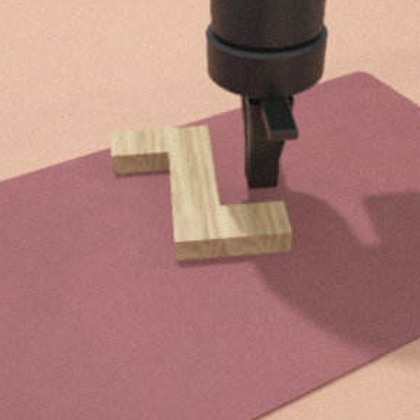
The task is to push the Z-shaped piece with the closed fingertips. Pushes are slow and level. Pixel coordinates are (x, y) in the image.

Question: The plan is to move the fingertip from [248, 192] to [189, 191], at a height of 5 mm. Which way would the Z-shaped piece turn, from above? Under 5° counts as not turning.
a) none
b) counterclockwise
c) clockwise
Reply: a
